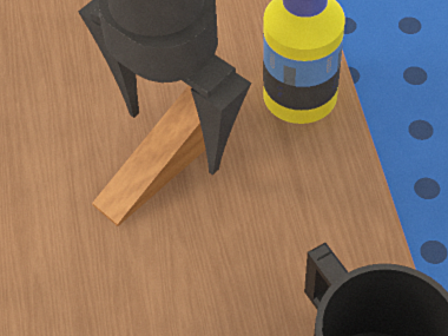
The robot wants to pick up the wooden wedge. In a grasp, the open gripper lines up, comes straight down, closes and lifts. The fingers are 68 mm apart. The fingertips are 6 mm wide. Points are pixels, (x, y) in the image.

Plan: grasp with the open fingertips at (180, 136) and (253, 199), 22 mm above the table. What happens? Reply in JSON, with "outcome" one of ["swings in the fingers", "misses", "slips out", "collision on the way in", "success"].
{"outcome": "collision on the way in"}
